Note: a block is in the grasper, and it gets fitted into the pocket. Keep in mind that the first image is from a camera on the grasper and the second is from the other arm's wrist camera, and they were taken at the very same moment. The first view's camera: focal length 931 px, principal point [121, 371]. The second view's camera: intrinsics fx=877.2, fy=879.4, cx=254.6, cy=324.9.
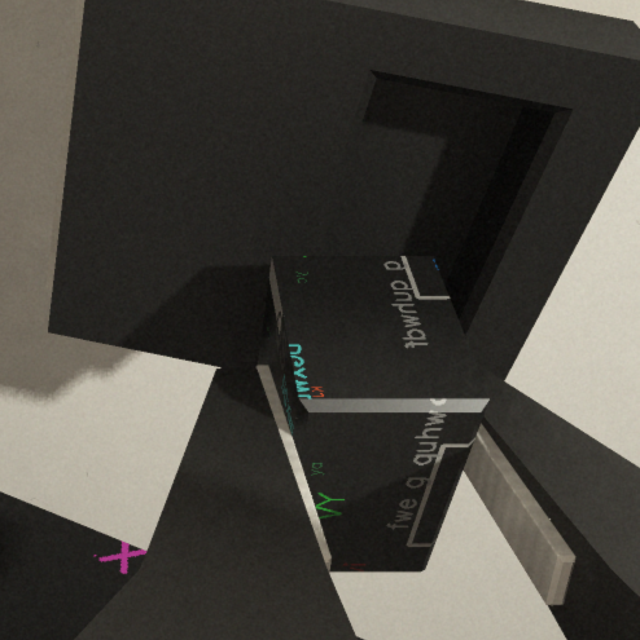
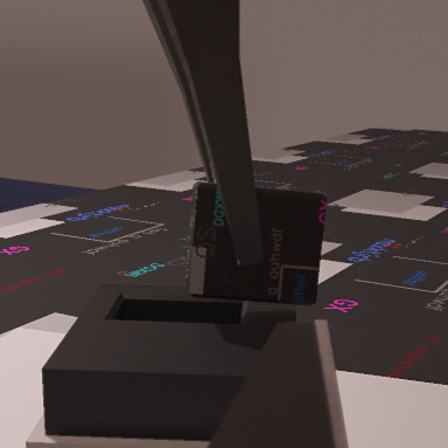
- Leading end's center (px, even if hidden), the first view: [332, 343]
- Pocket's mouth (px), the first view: [419, 218]
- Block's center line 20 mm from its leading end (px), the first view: [363, 470]
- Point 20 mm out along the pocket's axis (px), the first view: [440, 320]
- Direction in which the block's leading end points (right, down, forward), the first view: [0.00, -0.69, 0.73]
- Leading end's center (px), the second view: [248, 296]
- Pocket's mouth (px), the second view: [179, 307]
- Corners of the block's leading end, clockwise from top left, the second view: [188, 286], [298, 295], [310, 305], [192, 297]
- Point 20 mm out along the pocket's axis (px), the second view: [179, 221]
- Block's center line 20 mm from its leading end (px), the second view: [256, 205]
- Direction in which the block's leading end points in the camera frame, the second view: [-0.09, 0.98, 0.17]
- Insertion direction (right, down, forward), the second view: [-0.03, 0.95, 0.31]
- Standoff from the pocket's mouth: 5.0 mm
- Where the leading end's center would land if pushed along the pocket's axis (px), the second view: [247, 317]
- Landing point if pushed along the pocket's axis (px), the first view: [331, 319]
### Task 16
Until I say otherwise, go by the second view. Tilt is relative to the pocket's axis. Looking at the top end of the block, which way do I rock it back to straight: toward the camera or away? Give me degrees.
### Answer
Toward the camera, 8.5°
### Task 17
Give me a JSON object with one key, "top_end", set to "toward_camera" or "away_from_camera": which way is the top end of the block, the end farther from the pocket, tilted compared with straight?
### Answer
{"top_end": "away_from_camera"}
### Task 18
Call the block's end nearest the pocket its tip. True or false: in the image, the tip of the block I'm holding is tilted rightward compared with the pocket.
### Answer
False
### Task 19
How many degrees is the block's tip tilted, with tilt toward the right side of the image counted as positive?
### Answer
-4.1°
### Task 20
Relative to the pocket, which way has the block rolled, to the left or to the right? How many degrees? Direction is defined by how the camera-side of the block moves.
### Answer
Right, 7.9°
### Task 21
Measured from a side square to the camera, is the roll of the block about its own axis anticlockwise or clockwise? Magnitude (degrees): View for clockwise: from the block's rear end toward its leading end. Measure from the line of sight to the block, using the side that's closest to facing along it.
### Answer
Anticlockwise, 7.2°
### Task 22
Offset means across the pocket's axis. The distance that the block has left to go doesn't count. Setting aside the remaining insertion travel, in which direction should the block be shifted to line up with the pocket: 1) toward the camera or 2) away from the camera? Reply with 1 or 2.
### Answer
2
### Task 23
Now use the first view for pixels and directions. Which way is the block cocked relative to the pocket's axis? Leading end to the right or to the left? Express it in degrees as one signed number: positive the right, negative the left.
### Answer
-6.7
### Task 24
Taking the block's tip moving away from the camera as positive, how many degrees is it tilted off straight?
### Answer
-6.7°
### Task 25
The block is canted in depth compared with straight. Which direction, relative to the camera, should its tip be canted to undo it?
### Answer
Away from the camera
